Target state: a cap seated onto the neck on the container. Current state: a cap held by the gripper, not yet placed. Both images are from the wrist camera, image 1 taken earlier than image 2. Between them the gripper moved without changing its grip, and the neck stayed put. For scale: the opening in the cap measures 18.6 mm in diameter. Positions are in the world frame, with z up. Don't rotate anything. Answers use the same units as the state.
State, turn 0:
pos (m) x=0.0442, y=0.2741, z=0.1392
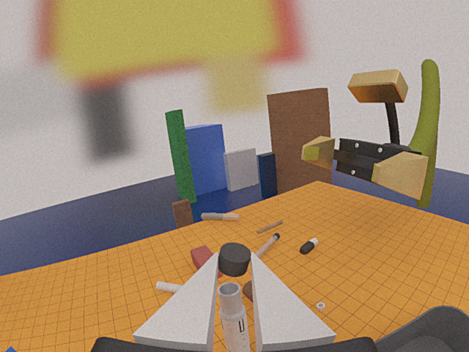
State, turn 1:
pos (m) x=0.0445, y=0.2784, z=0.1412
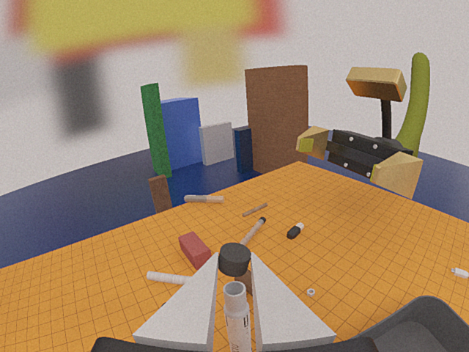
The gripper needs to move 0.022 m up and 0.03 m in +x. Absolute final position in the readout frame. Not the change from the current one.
x=0.0745, y=0.2784, z=0.1632
